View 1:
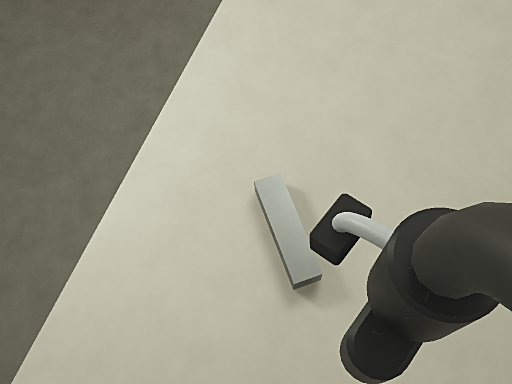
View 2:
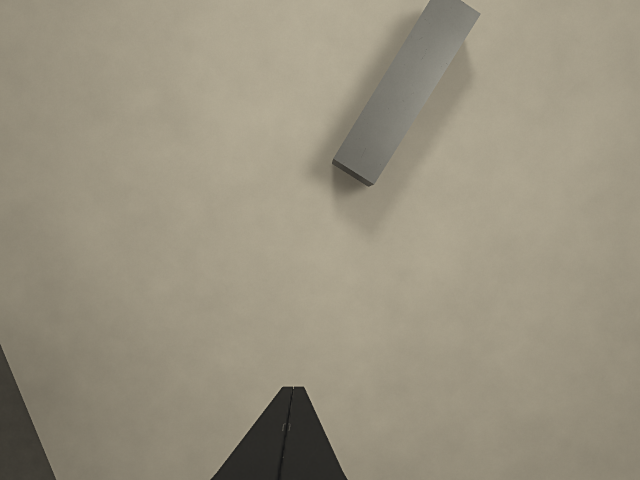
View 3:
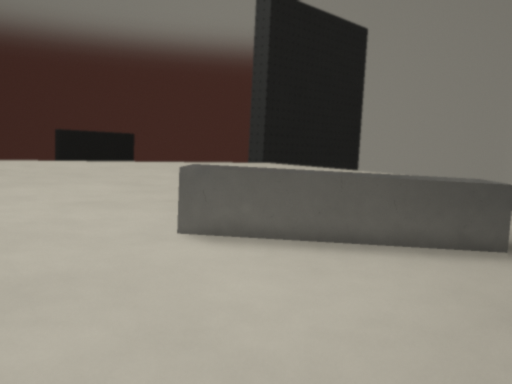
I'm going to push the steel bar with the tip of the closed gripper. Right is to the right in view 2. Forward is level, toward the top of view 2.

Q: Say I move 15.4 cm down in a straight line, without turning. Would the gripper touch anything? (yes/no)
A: no
